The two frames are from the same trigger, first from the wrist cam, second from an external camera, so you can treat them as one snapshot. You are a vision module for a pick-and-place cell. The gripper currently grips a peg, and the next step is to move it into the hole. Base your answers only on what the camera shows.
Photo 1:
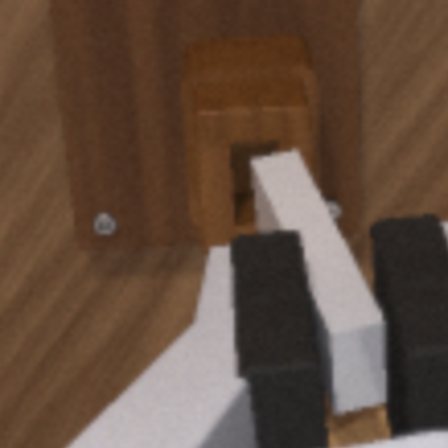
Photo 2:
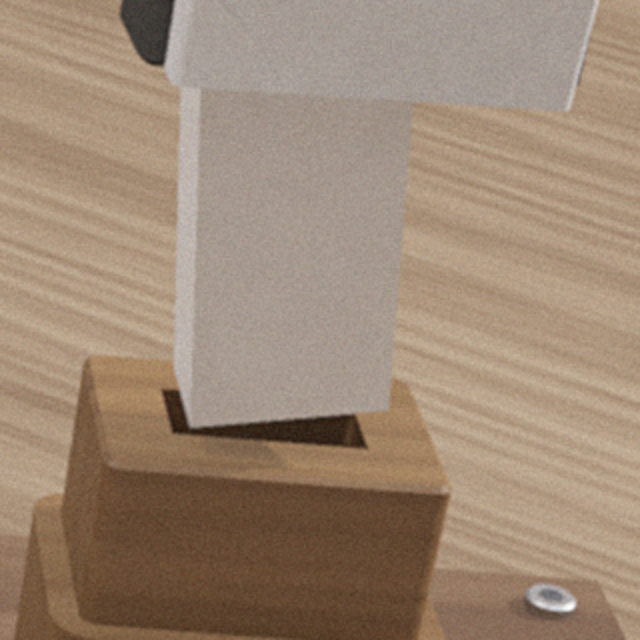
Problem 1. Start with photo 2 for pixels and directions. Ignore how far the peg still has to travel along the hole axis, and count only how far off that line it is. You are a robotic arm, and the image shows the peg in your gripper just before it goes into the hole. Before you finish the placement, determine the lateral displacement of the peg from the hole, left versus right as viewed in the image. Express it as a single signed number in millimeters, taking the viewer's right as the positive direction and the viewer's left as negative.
+0.7 mm

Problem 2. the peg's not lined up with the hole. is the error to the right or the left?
to the right

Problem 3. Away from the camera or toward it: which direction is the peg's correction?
Away from the camera.

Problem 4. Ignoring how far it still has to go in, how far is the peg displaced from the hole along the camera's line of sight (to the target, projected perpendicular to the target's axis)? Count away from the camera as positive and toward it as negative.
-2.9 mm

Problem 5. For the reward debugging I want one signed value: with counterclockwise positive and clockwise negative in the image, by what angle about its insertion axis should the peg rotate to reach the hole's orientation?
-3.5°

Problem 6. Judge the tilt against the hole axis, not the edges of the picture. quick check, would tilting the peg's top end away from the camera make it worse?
no

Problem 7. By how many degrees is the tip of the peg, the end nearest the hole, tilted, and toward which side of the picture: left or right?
5.9° to the right
